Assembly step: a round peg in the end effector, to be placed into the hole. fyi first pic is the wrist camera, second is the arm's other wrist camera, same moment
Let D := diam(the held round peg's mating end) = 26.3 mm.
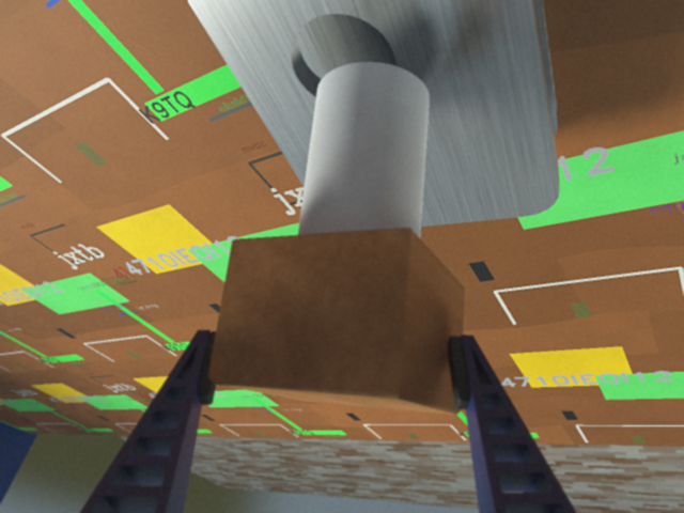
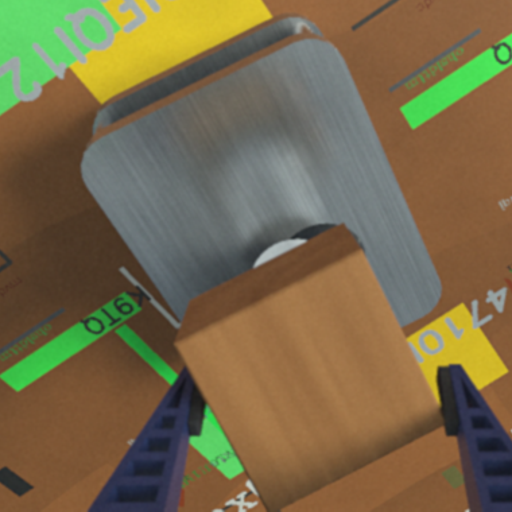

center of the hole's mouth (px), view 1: (342, 64)
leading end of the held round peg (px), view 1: (372, 97)
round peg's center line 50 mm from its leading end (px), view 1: (351, 304)
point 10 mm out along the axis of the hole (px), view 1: (334, 89)
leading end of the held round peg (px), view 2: (296, 285)
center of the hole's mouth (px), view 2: (322, 263)
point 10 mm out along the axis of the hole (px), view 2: (328, 281)
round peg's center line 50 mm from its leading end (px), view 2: (307, 348)
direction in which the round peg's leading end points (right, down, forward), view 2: [-0.09, -0.13, 0.99]
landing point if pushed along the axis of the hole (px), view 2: (290, 265)
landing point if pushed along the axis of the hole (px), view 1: (380, 70)
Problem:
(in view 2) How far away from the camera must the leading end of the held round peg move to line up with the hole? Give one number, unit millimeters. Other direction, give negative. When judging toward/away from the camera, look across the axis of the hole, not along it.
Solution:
2.6
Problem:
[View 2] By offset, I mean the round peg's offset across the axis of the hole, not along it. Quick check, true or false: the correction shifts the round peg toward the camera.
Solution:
False
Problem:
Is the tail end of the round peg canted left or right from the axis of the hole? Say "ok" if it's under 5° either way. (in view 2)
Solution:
ok
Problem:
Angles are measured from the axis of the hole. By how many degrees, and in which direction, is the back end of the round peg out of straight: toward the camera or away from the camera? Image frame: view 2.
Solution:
19°, toward the camera
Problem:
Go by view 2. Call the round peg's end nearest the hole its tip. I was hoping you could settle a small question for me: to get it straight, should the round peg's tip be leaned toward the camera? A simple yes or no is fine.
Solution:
Yes
